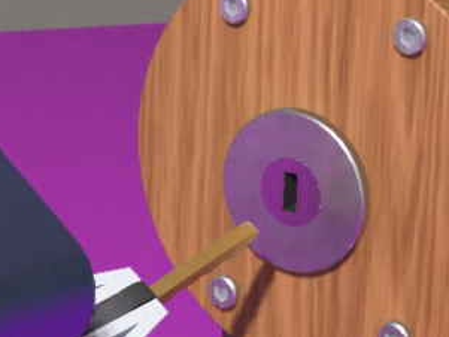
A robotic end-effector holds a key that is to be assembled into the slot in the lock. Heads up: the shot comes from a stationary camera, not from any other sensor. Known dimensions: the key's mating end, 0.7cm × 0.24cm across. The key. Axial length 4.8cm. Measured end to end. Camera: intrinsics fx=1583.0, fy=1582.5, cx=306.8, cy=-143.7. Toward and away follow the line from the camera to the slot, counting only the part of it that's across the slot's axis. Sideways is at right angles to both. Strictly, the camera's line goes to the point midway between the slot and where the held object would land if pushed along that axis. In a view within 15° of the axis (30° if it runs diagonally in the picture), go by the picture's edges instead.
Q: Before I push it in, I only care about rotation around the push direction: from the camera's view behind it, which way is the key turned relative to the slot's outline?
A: Clockwise
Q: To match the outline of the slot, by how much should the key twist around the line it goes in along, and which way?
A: Anticlockwise, 36°.
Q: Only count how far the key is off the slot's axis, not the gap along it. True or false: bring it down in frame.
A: False
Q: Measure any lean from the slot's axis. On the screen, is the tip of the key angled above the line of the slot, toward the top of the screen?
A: Yes
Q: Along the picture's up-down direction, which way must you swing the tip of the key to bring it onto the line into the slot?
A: Downward
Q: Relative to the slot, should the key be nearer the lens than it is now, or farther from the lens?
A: Nearer
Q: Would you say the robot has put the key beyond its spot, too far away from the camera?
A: Yes
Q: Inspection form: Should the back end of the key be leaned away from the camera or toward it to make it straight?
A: The back end should be leaned 9° toward the camera.
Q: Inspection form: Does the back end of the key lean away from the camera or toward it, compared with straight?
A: The back end leans 9° away from the camera.
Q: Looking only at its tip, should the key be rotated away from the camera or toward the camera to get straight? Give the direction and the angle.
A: Away from the camera, 9°
